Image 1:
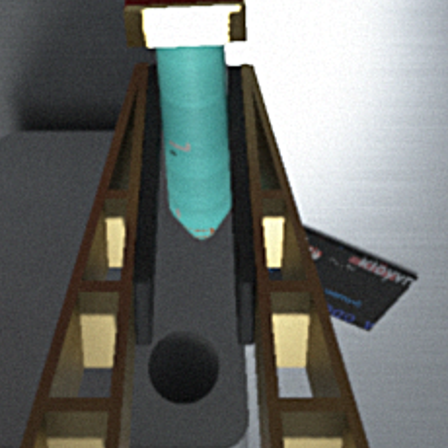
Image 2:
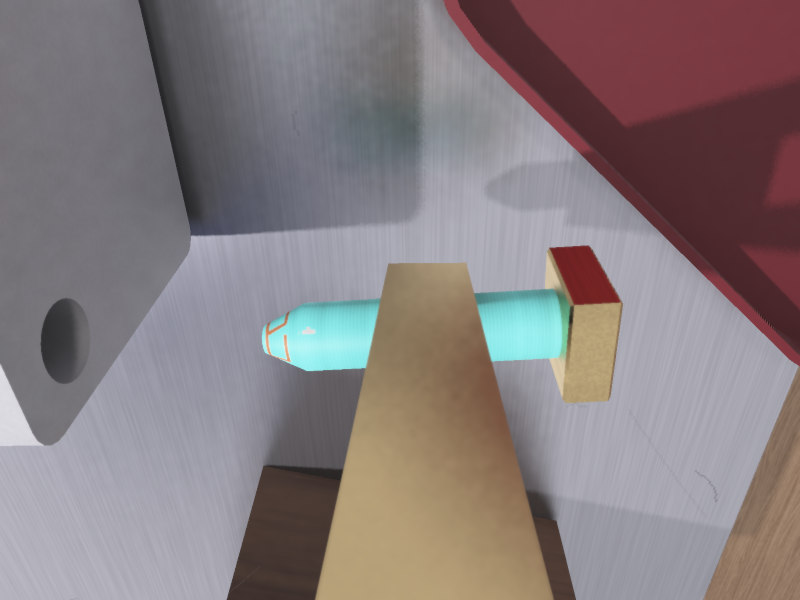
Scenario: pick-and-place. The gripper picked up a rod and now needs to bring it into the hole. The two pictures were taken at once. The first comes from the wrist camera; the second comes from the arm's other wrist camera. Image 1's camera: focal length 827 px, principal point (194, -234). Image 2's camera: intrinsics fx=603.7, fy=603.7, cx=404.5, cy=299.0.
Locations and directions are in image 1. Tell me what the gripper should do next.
Swing the rod's rear end 3° to the right, pivoting on its tip. Shift the rod 0.0037 m to the left and 0.0050 m toward the viewer. Then push it straight in.
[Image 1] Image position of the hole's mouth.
(183, 366)
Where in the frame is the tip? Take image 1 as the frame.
(202, 226)
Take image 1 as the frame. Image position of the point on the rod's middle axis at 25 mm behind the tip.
(195, 126)
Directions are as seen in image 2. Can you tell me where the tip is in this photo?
(266, 339)
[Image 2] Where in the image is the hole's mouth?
(67, 340)
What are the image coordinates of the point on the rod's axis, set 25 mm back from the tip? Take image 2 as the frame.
(406, 331)
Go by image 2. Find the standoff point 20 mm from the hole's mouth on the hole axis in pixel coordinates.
(185, 339)
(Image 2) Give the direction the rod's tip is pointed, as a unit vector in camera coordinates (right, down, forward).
[-1.00, 0.06, 0.05]
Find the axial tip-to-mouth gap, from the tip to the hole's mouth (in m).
0.0322
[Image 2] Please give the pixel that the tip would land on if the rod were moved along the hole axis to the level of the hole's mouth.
(87, 341)
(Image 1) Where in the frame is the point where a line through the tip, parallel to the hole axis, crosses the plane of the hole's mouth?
(201, 341)
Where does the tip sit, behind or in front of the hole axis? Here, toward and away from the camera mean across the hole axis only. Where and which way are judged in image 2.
behind
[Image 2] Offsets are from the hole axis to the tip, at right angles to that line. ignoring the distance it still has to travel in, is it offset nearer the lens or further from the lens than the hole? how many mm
further from the lens, 6.2 mm
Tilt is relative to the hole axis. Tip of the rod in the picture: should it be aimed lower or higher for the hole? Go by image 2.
higher
